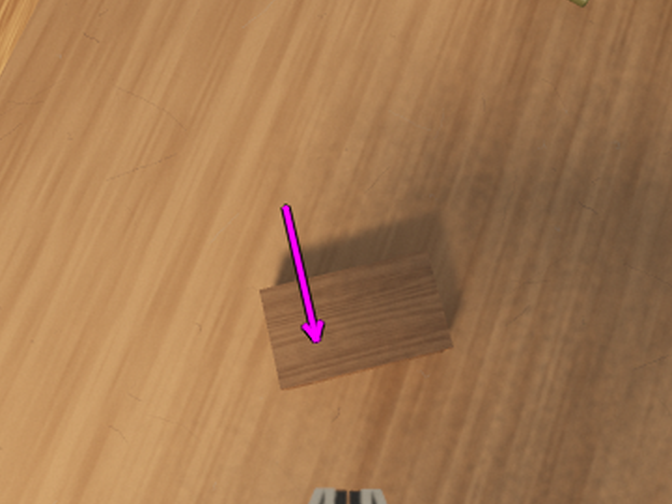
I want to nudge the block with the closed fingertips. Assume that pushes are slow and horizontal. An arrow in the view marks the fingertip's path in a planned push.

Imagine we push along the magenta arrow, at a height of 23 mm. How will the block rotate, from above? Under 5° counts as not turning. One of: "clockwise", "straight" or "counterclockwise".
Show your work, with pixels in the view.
The push goes from (285, 208) to (316, 339).
In the view, it goes mostly down.
The center of mass is at (354, 322).
The push's line passes left of the center of mass.
Pushing down, left of the center of mass, turns it counterclockwise.
Answer: counterclockwise
